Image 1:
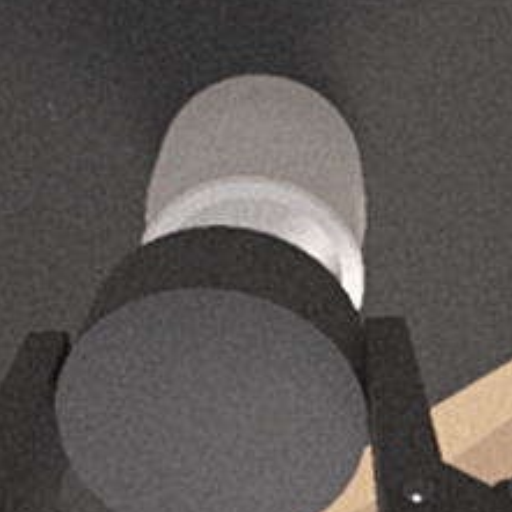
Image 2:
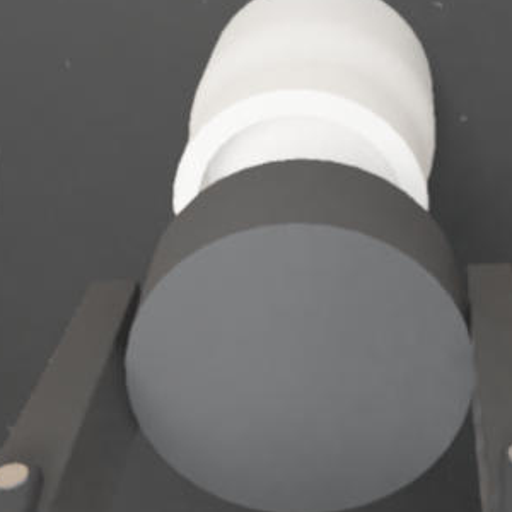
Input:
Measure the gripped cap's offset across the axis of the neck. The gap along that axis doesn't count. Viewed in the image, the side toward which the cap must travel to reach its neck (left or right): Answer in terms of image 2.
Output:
Left
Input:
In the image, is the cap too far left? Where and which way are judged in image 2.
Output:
No
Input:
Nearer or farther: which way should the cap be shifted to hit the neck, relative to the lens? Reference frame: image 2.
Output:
Nearer
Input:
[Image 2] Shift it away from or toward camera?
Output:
Toward
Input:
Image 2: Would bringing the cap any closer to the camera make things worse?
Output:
No
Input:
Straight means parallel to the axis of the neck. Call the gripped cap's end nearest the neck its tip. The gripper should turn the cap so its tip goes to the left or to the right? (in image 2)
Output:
So the tip goes to the right.
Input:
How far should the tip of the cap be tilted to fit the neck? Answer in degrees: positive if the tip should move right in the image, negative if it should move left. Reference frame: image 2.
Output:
+2°
